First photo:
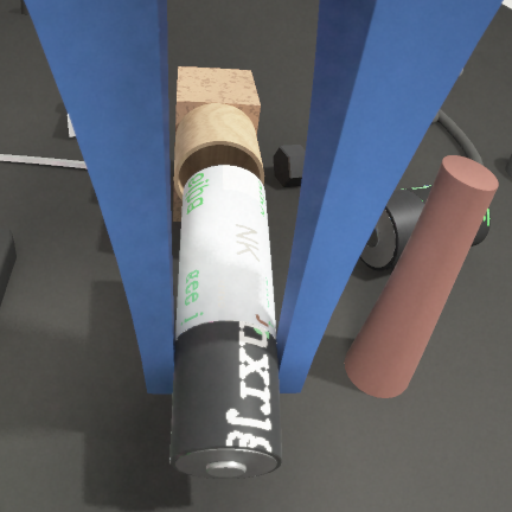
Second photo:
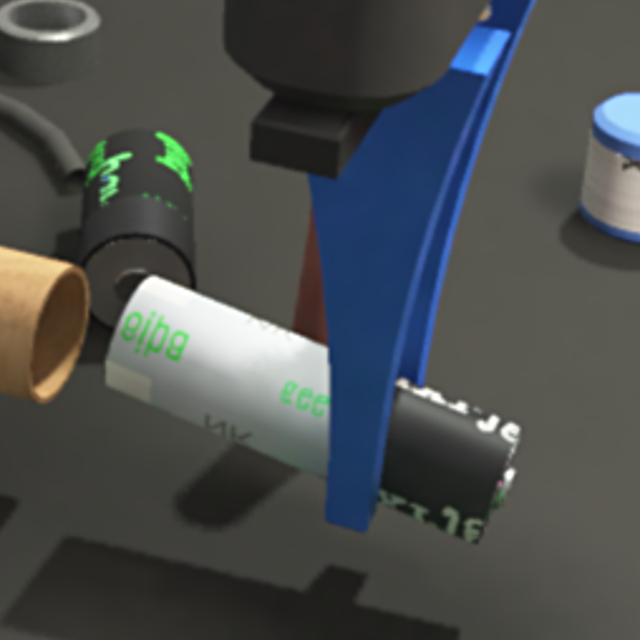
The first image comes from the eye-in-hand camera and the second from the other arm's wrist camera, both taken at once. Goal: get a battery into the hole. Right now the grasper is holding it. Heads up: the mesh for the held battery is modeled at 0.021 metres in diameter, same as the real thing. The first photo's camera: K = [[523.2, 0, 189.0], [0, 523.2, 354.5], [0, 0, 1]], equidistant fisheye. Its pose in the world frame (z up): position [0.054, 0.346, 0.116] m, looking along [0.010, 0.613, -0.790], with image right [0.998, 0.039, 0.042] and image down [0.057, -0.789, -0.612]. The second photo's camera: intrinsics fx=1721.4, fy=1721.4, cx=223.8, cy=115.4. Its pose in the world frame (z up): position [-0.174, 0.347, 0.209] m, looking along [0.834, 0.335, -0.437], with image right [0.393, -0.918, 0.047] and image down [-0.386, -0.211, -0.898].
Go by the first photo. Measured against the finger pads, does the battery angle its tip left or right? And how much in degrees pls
2° right
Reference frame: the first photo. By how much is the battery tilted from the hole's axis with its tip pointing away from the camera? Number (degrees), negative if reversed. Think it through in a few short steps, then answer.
If it were straight, the battery would be seen about 35° from end-on
It's seen about 44° from end-on
Its tail end leans 44 - 35 = 9° away from the camera, so its tip points toward the camera
Answer: -9
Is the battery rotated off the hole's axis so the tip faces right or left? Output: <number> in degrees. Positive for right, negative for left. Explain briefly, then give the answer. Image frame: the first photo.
Tip at (224,195)
50 mm back along its center line: (226,369)
If it were straight, that would be at (236,348)
The difference has a component of 11.9 px left
At about 5.12 px/mm, that's 11.9 / 5.12 = 2.3 mm
Its tail end leans asin(2.3 / 50) = 3° that way, so its tip points right
Answer: 3
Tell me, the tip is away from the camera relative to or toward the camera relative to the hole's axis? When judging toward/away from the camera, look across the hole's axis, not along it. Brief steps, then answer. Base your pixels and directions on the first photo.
The first photo: tip at (224,195), hole at (219,179)
The second photo: tip at (130,331), hole at (59,334)
Let g be the gap along the axis, d the offset away from the first photo's camera, and s the offset to the right in the first photo
s ≈ 0.9 mm
In the first photo it looks 4.0 mm out along the axis: 0.55 g + 0.84 d = 4.0
In the second photo it looks 12.1 mm out along the axis: 0.93 g + 0.25 d + 0.26 s = 12.1
Solving: g = 13.9 mm, d = -4.4 mm
Answer: Toward
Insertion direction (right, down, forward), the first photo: [0.00, -0.79, 0.61]
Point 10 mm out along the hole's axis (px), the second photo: (109,347)
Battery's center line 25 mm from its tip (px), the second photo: (257,384)
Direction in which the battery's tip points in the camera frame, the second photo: [-0.91, -0.34, 0.25]
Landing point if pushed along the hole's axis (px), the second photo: (60,313)
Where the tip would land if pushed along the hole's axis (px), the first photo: (221,166)
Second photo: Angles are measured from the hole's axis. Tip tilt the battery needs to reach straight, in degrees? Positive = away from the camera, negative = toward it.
+4°
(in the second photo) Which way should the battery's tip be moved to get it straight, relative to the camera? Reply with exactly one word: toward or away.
away
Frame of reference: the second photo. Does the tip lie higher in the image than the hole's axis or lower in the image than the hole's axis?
Higher
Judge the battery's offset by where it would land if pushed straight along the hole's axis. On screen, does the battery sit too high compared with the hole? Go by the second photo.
Yes
